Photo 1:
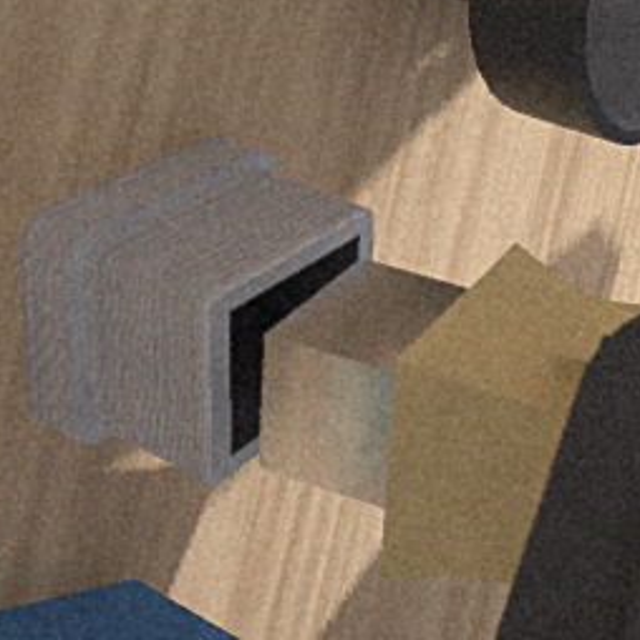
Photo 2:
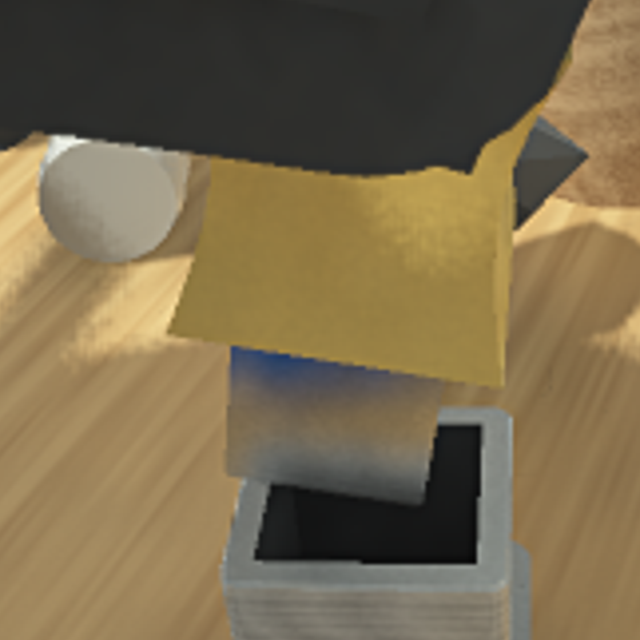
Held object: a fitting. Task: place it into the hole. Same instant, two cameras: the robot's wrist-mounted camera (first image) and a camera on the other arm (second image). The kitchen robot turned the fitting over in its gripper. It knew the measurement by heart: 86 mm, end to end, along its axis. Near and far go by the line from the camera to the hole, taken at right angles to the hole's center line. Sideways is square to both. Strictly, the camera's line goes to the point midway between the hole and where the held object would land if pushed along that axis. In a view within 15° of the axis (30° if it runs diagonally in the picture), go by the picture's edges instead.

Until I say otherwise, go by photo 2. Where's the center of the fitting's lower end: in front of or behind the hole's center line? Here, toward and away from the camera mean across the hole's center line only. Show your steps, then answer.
Photo 2: tip at (336, 430), hole at (373, 488)
Photo 1: tip at (310, 356), hole at (298, 340)
Let g be the gap along the axis, d the offset away from photo 2's camera, and s the offset to the right in photo 2
s ≈ -2.8 mm
In photo 2 it looks 5.2 mm out along the axis: 0.75 g + 0.66 d + 0.01 s = 5.2
In photo 1 it looks 2.0 mm out along the axis: 0.8 g - 0.49 d + 0.35 s = 2.0
Solving: g = 5.1 mm, d = 2.2 mm
Answer: Behind

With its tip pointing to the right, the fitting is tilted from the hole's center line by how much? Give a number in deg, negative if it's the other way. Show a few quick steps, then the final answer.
Tip at (336, 430)
20 mm back along its center line: (359, 233)
If it were straight, that would be at (316, 226)
The difference has a component of 42.8 px to the right
At about 13.16 px/mm, that's 42.8 / 13.16 = 3.3 mm
Its tail end leans asin(3.3 / 20) = 9° that way, so its tip points to the left
Answer: -9

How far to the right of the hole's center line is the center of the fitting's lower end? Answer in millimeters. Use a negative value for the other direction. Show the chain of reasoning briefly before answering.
Tip at (336, 430), hole at (373, 488)
Gap along the axis ≈ 5.0 mm
Pushed straight in, it lands at (340, 475)
Its miss has a component of 31.7 px to the left
Scale that way ≈ 11.53 px/mm
Offset = 31.7 / 11.53 = 2.7 mm
Answer: -2.7

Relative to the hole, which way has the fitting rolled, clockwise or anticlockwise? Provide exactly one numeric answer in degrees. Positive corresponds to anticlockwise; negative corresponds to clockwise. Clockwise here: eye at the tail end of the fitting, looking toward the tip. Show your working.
Across its tip, its midline runs from (247, 416) to (424, 444)
Matched to the hole, that would run from (247, 418) to (425, 443)
So it's rolled about 2° clockwise
Answer: -2

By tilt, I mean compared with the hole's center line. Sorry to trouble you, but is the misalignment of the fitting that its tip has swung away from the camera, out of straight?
Yes

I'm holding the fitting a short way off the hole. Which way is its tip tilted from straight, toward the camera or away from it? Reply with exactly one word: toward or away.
away

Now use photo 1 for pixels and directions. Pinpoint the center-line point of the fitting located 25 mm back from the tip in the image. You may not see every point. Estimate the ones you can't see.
(514, 419)

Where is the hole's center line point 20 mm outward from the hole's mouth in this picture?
(435, 400)

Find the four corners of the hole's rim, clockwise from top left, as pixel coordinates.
(228, 311), (359, 234), (357, 365), (230, 457)

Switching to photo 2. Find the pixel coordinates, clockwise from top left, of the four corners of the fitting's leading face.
(264, 361), (432, 388), (416, 507), (230, 476)

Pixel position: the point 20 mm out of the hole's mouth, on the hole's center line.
(358, 293)

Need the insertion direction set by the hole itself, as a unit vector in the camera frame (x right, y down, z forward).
[0.04, 0.78, 0.62]

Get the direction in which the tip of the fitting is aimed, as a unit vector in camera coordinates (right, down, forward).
[-0.13, 0.75, 0.65]

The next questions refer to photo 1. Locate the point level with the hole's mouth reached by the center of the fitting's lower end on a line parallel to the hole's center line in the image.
(276, 341)
